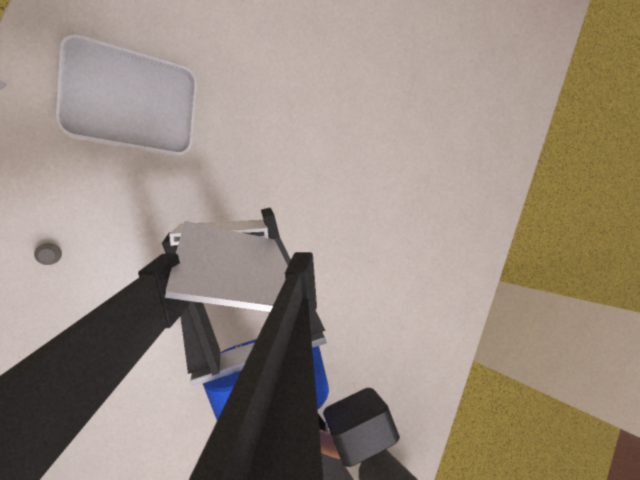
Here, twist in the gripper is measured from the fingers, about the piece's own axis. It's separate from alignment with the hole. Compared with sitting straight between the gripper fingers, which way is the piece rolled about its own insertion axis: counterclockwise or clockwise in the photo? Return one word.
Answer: clockwise
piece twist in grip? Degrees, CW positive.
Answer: +22°
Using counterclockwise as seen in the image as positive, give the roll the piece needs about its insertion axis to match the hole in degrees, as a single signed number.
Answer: 17
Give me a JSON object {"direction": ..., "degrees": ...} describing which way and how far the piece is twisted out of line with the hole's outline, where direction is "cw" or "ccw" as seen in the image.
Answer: {"direction": "cw", "degrees": 17}
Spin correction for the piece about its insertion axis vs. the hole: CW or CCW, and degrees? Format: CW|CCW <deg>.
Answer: CCW 17
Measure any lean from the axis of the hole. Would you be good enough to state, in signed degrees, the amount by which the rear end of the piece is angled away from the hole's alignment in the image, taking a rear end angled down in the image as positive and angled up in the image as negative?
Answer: +9°
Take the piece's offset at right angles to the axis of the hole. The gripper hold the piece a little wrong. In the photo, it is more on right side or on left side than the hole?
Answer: Right side
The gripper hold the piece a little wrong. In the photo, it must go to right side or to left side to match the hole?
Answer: Left side
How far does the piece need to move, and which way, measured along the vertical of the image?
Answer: 3 mm toward the bottom
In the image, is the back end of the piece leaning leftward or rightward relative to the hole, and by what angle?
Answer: Rightward, 3°
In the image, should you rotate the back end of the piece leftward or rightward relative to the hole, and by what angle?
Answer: Leftward, 3°
